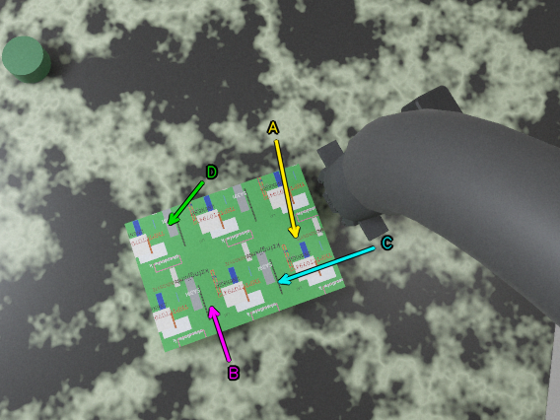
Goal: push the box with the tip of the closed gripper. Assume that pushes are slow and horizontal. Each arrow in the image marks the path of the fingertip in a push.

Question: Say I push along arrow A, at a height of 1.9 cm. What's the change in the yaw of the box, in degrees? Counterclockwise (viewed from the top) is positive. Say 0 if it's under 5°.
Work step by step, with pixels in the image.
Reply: The push goes from (276, 141) to (295, 235).
In the image, it goes mostly down.
The center of mass is at (233, 255).
The push's line passes right of the center of mass.
Pushing down, right of the center of mass, turns it clockwise.
Answer: -31
